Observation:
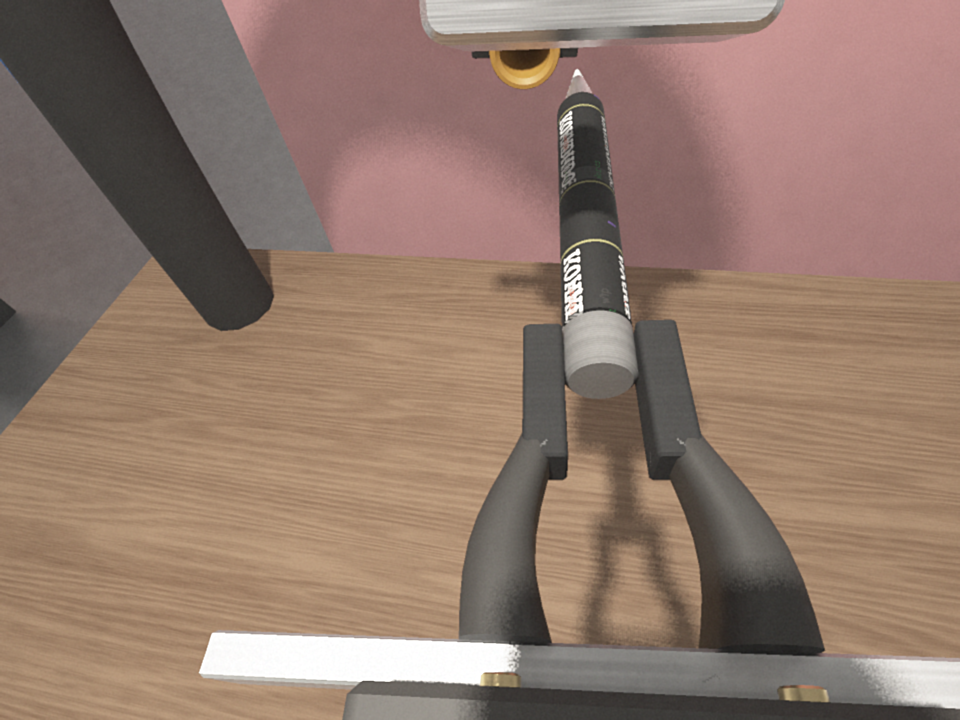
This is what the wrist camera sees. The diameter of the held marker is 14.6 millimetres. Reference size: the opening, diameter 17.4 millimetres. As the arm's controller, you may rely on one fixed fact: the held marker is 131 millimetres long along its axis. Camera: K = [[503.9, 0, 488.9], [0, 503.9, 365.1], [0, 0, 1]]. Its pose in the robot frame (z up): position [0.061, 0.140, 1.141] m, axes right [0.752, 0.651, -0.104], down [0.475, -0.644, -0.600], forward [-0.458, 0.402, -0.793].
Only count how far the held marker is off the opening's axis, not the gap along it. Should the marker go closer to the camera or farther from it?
Closer
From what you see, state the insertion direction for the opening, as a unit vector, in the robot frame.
[-0.62, 0.79, 0.01]
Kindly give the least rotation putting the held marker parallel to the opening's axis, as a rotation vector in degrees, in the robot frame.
[0, 0, 1]
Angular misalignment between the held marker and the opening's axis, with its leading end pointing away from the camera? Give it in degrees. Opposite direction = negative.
0
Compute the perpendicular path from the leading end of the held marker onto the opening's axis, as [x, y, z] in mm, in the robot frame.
[-14.0, -11.1, 6.9]
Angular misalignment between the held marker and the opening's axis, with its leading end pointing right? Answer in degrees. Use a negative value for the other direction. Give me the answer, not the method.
1
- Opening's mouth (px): (524, 53)
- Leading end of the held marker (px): (577, 71)
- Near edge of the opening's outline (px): (522, 25)
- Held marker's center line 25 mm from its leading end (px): (579, 108)
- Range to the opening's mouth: 20.3 cm
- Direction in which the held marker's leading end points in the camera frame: [0.07, -0.81, 0.59]
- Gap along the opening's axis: 0.9 mm
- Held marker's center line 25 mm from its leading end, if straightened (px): (581, 108)
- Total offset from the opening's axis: 19.2 mm
